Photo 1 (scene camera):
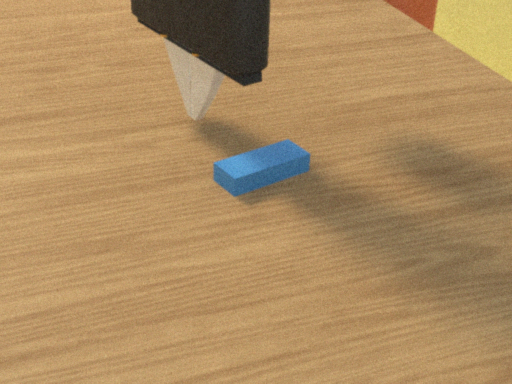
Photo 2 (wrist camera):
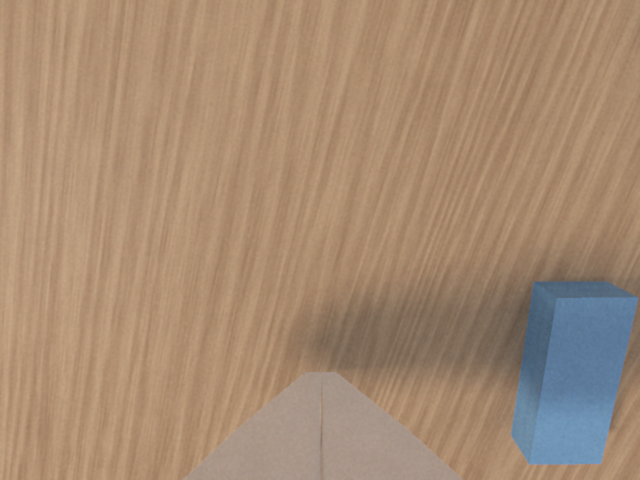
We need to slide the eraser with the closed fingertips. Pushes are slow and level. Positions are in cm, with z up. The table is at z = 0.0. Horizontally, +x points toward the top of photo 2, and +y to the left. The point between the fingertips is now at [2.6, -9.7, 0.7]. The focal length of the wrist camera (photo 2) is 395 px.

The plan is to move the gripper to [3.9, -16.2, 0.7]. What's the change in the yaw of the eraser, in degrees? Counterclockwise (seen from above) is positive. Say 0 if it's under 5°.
-26
